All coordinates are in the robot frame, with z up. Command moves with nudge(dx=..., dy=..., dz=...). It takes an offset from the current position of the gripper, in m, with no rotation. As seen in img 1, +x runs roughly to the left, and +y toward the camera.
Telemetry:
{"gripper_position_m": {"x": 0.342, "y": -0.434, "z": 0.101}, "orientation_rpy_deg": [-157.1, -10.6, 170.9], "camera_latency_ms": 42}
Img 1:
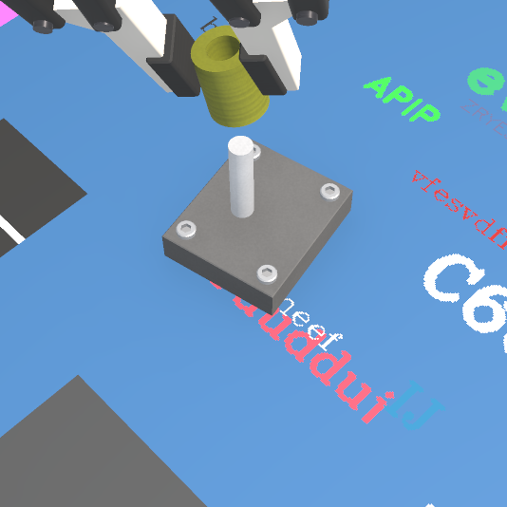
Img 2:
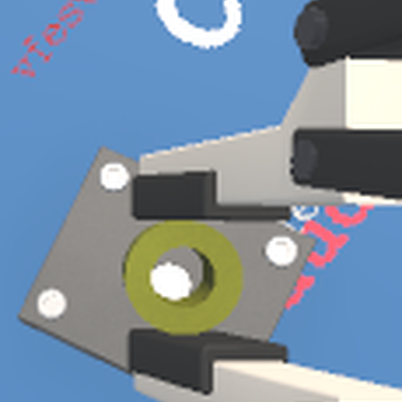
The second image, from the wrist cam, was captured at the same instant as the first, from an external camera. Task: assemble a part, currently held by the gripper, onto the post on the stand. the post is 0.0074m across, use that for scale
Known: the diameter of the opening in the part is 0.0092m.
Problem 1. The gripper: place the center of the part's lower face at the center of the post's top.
nudge(dx=0.000, dy=0.000, dz=-0.018)
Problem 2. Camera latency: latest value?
42 ms
